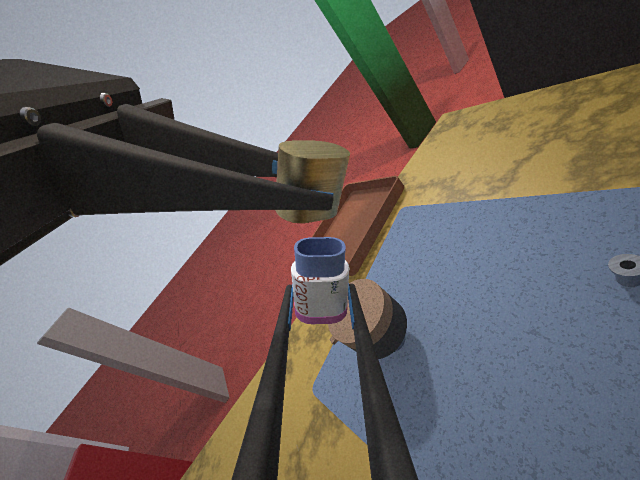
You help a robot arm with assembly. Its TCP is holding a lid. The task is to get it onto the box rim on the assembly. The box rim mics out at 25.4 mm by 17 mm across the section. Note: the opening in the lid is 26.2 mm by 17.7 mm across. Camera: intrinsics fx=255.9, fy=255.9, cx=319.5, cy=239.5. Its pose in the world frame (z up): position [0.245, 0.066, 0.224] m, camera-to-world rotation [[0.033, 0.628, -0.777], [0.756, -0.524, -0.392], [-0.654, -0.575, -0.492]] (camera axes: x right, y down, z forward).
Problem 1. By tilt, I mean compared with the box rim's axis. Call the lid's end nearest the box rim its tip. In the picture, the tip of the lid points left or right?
left
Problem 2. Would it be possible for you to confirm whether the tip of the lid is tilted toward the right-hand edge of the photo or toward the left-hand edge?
It is tilted toward the left-hand edge.
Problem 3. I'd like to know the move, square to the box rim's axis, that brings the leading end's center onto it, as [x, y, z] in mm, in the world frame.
[0.1, 4.2, -3.6]
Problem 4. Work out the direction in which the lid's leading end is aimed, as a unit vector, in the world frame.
[0.05, -0.76, -0.65]
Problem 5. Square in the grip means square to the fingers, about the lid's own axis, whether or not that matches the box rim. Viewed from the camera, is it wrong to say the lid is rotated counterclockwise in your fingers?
No
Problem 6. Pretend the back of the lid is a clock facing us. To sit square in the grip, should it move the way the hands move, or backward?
It should move the way the hands move, 30°.
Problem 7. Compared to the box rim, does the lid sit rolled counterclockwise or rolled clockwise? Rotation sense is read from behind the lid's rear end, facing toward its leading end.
counterclockwise
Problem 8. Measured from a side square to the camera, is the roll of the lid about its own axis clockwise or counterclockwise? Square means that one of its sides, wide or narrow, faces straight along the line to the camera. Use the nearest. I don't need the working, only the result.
counterclockwise
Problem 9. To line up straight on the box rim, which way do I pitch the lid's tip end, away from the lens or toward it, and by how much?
Toward the lens, 4°
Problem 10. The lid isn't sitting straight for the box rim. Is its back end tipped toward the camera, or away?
Toward
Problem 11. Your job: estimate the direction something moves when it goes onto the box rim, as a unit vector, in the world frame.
[0.11, -0.64, -0.76]
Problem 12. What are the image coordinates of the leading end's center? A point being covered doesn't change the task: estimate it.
[306, 209]
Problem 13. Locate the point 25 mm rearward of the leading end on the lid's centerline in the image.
[314, 155]
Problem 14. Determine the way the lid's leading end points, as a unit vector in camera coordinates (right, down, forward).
[-0.15, 0.80, 0.58]
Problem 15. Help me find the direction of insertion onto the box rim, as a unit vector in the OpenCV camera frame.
[0.02, 0.84, 0.54]
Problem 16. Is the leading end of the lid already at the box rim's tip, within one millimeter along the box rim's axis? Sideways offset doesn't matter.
no
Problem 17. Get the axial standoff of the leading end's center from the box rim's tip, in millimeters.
20.2 mm
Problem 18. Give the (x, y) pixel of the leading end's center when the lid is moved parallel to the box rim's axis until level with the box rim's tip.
[308, 246]
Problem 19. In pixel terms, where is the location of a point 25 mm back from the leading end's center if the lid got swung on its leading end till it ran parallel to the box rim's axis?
[304, 153]
